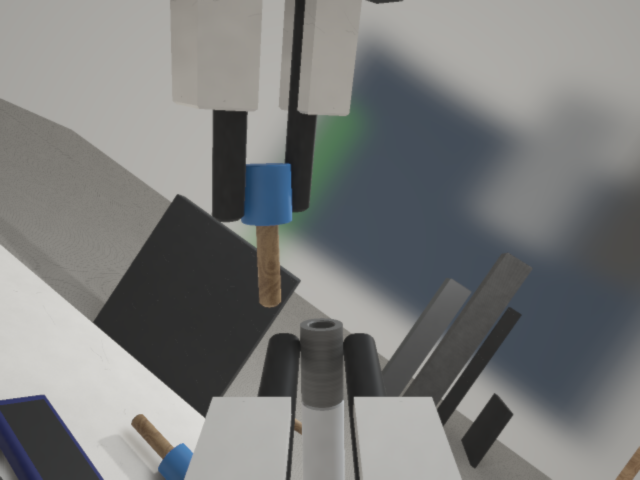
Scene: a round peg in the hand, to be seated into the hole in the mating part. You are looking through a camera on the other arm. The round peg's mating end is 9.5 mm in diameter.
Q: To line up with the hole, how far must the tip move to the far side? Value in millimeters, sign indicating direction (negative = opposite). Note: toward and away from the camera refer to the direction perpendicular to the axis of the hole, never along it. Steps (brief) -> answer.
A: Tip at (270, 304), hole at (321, 324)
Gap along the axis ≈ 2.4 mm
Pushed straight in, it lands at (270, 309)
Its miss has a component of 16.1 px to the far side
Scale that way ≈ 0.67 px/mm
Offset = 16.1 / 0.67 = 24.0 mm
=> -24.0
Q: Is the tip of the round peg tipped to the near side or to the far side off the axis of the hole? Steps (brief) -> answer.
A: If it were straight, the round peg would be seen about 76° from end-on
It's seen about 69° from end-on
Its back end leans 76 - 69 = 7° to the near side, so its tip points to the far side
=> far side
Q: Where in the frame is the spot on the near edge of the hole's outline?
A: (322, 328)
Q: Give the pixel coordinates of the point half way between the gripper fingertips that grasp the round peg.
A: (263, 214)
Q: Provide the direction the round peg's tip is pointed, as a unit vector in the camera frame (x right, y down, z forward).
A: [0.01, 0.98, 0.22]
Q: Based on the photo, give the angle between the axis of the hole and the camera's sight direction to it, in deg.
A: 73
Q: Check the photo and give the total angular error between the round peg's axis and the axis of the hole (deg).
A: 7
